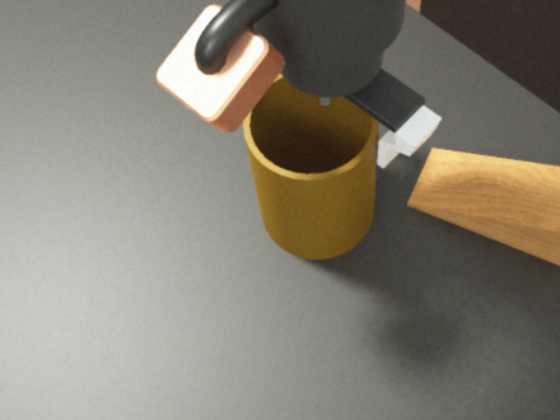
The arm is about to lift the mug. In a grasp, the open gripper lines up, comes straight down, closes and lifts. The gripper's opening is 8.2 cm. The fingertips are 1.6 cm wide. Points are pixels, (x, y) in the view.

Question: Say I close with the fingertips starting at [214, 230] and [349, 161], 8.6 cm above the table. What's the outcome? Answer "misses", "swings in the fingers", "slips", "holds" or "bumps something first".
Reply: bumps something first
